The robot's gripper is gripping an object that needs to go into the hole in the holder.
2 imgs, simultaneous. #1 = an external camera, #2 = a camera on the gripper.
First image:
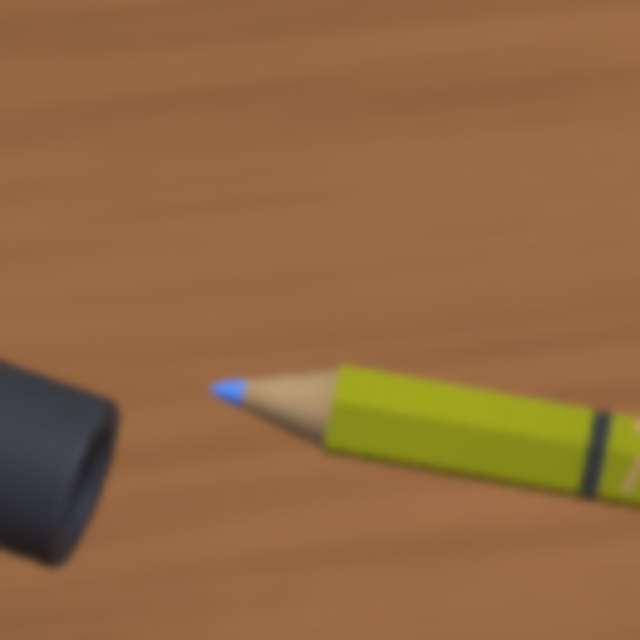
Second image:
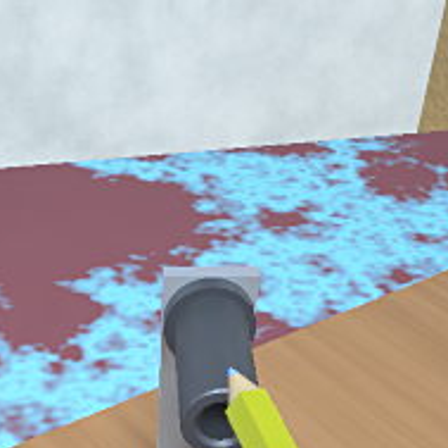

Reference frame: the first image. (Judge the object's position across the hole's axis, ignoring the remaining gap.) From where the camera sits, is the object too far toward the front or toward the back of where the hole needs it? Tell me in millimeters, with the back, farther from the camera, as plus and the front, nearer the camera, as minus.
-17 mm
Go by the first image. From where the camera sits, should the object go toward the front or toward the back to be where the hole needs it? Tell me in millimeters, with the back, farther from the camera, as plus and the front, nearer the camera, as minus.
+17 mm
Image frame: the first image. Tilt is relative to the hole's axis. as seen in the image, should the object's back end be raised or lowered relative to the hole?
it should be lowered.
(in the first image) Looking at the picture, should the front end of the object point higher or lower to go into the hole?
higher
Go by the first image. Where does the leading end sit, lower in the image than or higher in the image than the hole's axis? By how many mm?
higher, 12 mm
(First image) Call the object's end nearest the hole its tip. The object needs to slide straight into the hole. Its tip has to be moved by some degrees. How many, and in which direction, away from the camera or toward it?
8 degrees, away from the camera.
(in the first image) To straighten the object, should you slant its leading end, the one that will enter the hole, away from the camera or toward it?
away
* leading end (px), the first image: (212, 388)
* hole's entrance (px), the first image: (86, 485)
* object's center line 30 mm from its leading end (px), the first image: (544, 447)
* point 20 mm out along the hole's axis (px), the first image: (287, 557)
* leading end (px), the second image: (230, 370)
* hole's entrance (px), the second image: (222, 424)
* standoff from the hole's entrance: 11 mm
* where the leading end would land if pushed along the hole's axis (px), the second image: (225, 334)
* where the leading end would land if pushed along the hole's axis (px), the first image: (97, 347)
